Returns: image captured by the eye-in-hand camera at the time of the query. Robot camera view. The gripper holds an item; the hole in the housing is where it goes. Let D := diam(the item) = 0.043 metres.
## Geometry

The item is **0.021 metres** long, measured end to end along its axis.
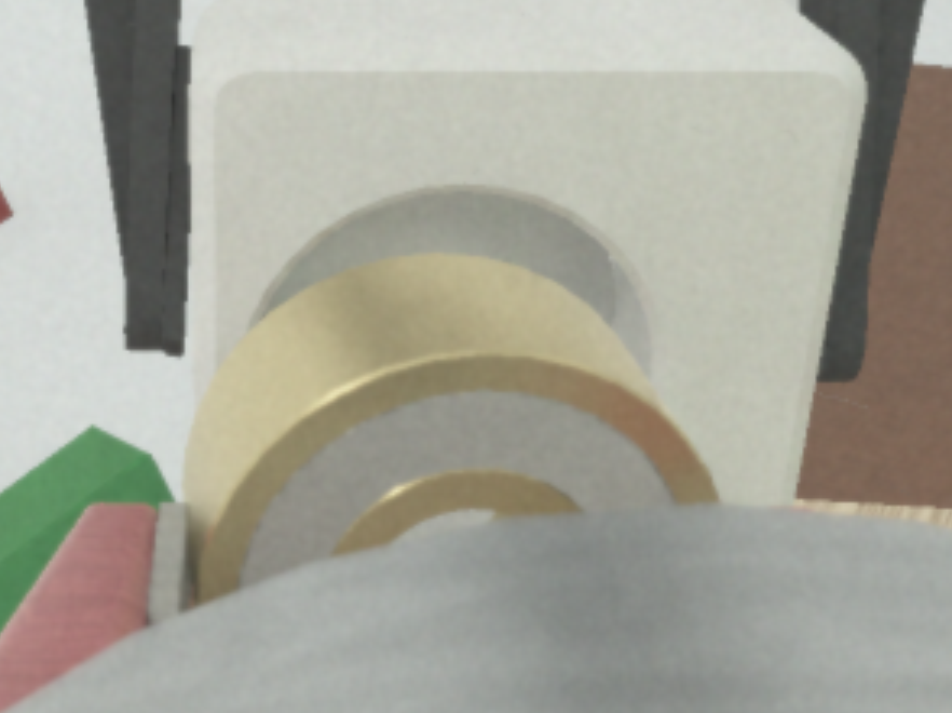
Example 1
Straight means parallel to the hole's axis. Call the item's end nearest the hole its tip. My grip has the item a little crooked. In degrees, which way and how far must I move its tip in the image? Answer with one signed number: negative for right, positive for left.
-4°
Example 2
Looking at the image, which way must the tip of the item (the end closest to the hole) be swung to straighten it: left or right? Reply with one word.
right
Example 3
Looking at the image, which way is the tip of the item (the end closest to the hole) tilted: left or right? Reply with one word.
left
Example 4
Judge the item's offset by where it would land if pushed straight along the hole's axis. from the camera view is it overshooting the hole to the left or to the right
to the left
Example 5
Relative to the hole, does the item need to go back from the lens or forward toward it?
Back from the lens, 7.2 mm.
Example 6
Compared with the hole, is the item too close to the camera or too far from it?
Too close
